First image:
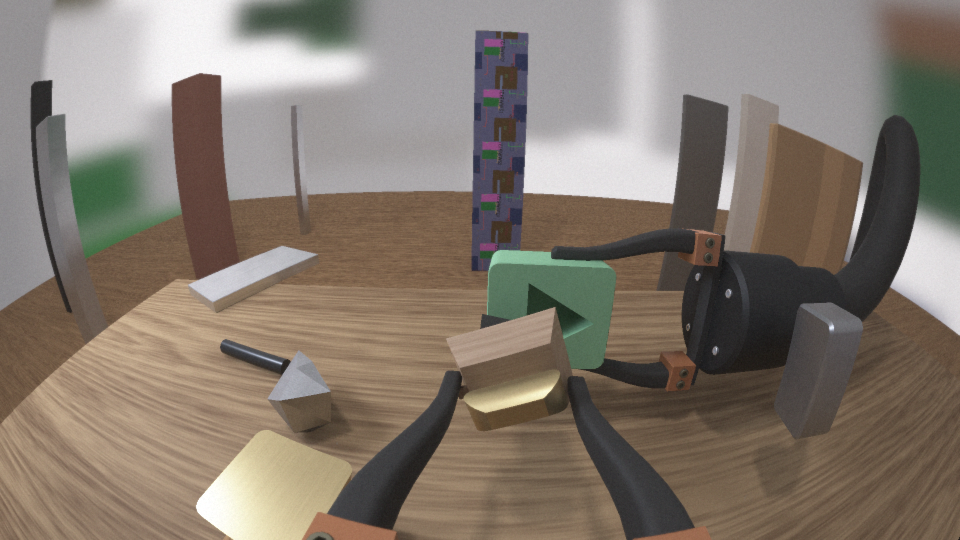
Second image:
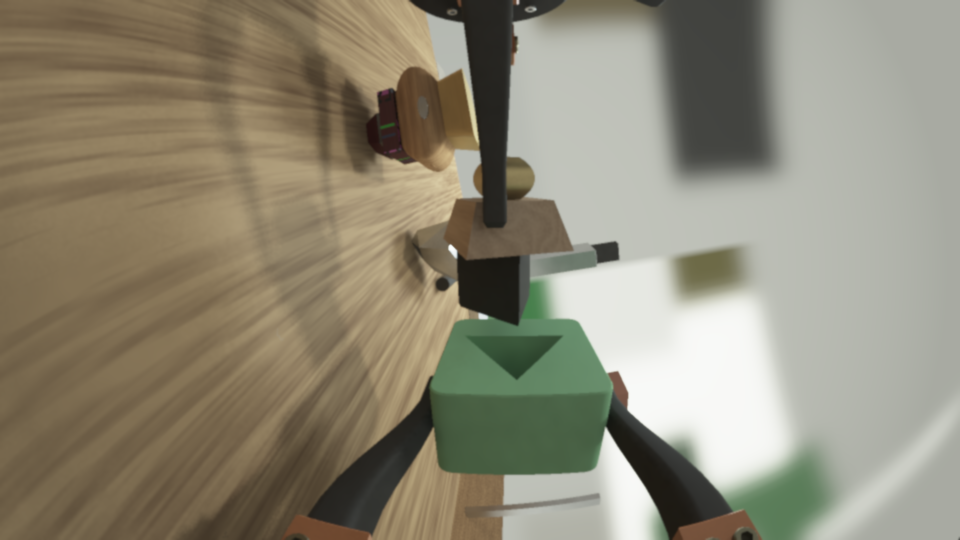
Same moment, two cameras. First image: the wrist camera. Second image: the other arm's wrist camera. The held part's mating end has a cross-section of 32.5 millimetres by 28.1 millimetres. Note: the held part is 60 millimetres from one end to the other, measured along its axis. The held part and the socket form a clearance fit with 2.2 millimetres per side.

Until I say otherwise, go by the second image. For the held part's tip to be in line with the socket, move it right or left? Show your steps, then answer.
Leading end at [502, 309], socket at [515, 348]
Gap along the axis ≈ 8.7 mm
Pushed straight in, it lands at [502, 329]
Its miss has a component of 13.1 px left
Scale that way ≈ 2.54 px/mm
Offset = 13.1 / 2.54 = 5.2 mm
=> right
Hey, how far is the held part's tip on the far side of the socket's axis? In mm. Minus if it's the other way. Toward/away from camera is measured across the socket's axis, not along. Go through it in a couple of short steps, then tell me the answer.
The second image: leading end at [502, 309], socket at [515, 348]
The first image: leading end at [511, 337], socket at [549, 322]
Let g be the gap along the axis, d the offset away from the second image's camera, and s the offset to the right in the second image
s ≈ -5.1 mm
In the second image it looks 15.7 mm out along the axis: 0.9 g + 0.43 d + 0.01 s = 15.7
In the first image it looks -19.2 mm across the axis (right is positive): -0.94 d + 0.33 s = -19.2
Solving: g = 8.6 mm, d = 18.6 mm
=> 18.6
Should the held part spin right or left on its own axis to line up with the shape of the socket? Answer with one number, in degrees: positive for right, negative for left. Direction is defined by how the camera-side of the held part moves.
-20
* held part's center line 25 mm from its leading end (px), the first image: [513, 362]
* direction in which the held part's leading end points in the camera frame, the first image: [0.06, -0.23, 0.97]
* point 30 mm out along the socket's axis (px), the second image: [515, 268]
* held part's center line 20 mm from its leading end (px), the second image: [501, 262]
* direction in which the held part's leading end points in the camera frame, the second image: [0.03, 0.97, 0.25]
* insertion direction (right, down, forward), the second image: [0.02, 0.98, 0.21]
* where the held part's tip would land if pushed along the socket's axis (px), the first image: [511, 330]
